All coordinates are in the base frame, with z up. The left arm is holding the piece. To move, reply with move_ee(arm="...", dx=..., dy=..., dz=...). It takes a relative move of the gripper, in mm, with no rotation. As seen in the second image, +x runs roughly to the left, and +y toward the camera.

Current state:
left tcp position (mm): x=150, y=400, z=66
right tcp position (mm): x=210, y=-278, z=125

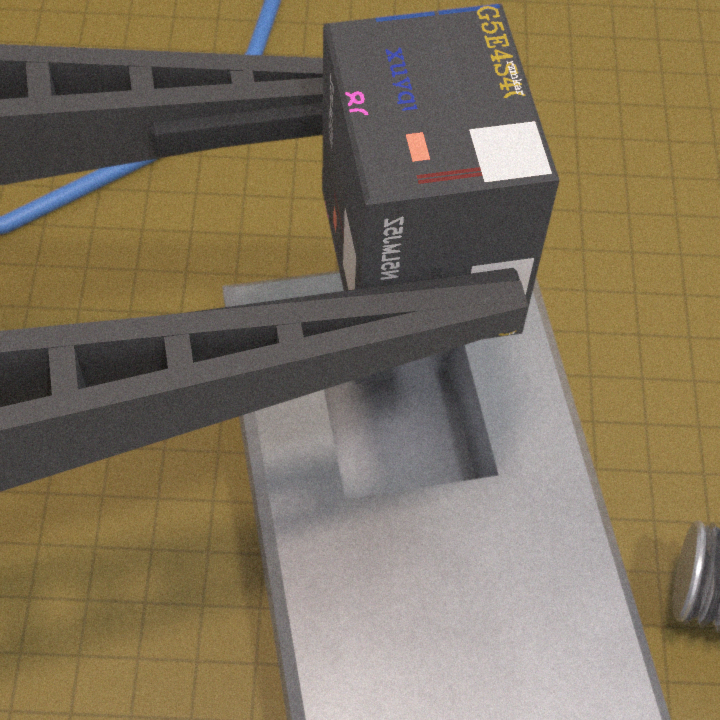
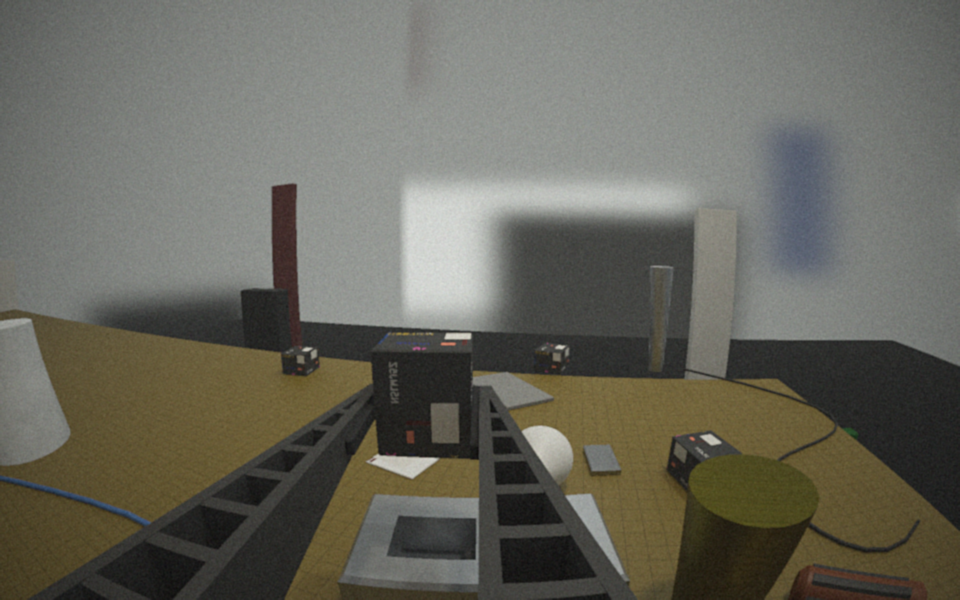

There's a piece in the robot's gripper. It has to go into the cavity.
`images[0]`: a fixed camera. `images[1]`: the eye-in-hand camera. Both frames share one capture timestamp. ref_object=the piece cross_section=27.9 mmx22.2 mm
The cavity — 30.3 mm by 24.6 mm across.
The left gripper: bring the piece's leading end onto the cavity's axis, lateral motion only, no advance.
move_ee(arm="left", dx=0, dy=0, dz=0)
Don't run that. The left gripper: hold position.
move_ee(arm="left", dx=0, dy=0, dz=0)
